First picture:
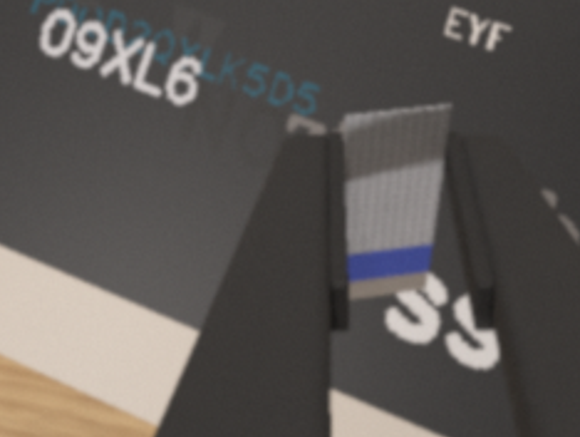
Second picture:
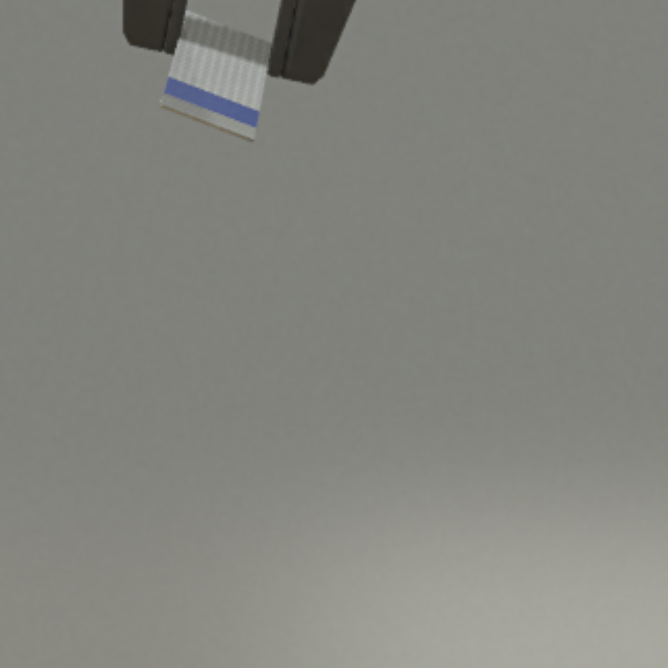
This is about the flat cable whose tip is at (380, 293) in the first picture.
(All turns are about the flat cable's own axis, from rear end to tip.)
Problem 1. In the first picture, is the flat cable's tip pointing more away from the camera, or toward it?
Away
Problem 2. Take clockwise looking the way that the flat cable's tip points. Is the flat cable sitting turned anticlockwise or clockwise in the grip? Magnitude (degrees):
9° anticlockwise
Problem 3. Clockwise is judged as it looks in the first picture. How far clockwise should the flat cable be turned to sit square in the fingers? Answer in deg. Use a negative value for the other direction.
+9
